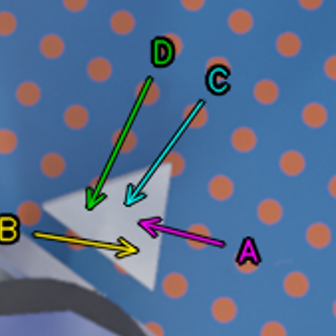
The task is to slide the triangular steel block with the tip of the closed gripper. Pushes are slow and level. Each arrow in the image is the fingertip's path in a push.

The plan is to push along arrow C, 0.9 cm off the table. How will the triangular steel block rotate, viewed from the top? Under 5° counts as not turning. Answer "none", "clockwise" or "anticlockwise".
clockwise
